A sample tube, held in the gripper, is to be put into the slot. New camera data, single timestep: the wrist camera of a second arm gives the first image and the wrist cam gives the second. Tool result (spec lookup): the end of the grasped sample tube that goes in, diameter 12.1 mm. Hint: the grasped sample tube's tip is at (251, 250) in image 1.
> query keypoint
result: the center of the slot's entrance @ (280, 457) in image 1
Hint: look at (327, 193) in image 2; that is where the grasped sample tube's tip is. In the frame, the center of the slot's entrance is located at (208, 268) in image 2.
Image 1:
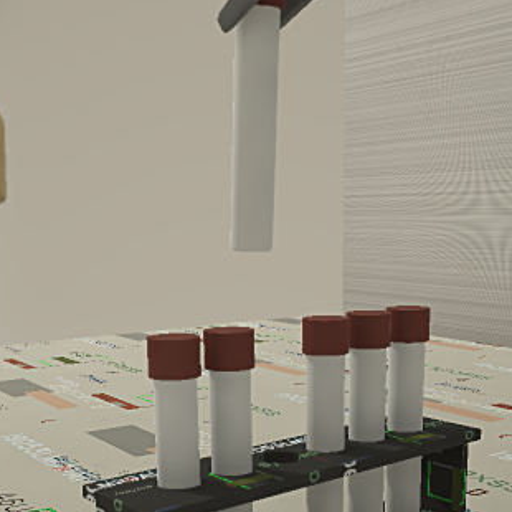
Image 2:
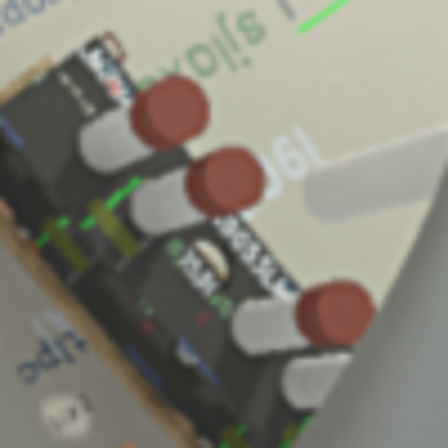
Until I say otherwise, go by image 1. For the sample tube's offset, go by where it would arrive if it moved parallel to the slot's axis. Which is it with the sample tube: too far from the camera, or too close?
Too close to the camera, 3 mm.

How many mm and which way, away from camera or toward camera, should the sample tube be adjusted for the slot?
3 mm away from the camera.

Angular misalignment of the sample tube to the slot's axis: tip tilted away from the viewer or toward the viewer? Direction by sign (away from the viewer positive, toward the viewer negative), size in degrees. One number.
1.8

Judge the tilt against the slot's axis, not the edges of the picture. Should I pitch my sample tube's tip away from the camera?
No.

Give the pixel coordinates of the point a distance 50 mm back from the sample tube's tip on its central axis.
(256, 61)

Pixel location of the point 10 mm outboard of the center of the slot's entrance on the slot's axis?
(280, 425)

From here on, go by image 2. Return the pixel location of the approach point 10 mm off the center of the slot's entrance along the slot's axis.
(226, 263)

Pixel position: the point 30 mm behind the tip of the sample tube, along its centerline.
(408, 171)

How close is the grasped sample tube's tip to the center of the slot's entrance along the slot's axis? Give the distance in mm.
62 mm

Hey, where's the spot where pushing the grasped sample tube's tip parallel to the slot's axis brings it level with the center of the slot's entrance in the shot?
(193, 235)

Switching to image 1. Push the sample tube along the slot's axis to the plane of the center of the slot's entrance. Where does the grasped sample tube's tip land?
(254, 460)

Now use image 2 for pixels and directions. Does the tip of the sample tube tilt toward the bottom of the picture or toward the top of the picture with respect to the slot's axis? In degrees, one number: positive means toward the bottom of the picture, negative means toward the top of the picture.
-1.9

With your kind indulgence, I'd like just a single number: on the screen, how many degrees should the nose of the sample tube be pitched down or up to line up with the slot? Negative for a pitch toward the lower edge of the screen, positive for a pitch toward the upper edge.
-1.9°
